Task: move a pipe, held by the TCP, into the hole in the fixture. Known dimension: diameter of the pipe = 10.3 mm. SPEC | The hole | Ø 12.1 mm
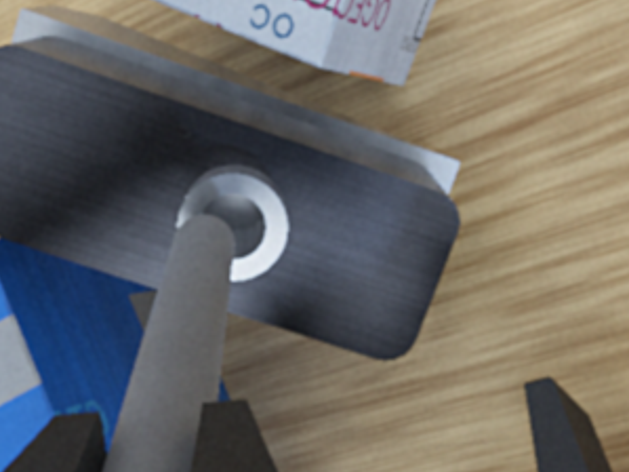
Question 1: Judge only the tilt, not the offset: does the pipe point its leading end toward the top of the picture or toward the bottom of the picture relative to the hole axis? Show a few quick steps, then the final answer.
Leading end at (204, 244)
50 mm back along its center line: (179, 365)
If it were straight, that would be at (176, 341)
The difference has a component of 24.6 px toward the bottom of the picture
At about 7.8 px/mm, that's 24.6 / 7.8 = 3.2 mm
Its tail end leans asin(3.2 / 50) = 4° that way, so its leading end points toward the top of the picture
Answer: Up
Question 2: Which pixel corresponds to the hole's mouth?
(232, 227)
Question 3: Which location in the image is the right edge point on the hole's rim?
(266, 227)
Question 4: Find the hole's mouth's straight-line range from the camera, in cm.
19.1 cm
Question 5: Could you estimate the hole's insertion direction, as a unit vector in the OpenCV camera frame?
[-0.04, -0.22, 0.97]
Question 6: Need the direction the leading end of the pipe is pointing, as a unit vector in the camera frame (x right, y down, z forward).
[-0.05, -0.28, 0.96]
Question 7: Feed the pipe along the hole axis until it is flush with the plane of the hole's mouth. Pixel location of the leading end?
(208, 229)
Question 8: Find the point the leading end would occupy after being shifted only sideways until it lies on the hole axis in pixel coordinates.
(229, 241)
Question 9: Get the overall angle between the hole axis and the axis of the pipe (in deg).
4°
